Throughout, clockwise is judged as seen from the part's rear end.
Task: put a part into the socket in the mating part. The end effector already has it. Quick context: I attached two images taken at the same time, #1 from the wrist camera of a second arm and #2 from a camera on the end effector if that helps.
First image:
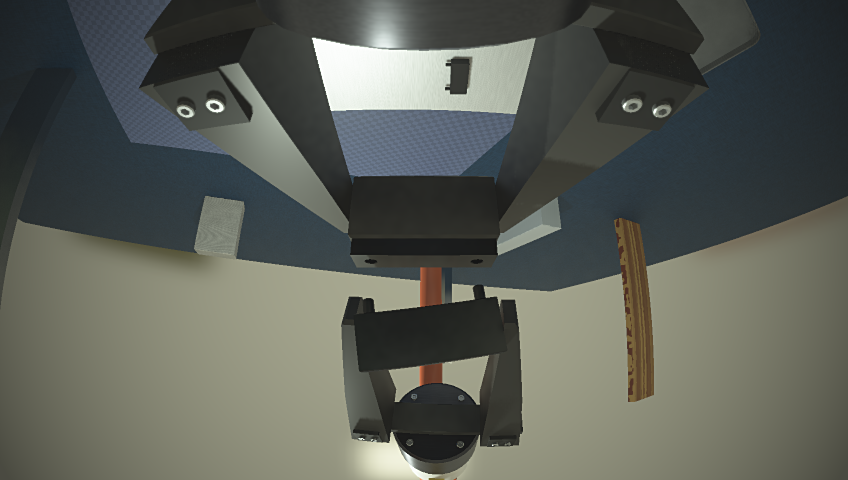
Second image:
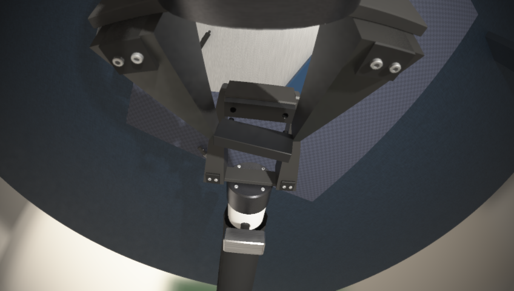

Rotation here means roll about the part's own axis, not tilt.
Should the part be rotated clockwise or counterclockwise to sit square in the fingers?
Counterclockwise
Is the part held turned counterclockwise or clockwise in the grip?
Clockwise
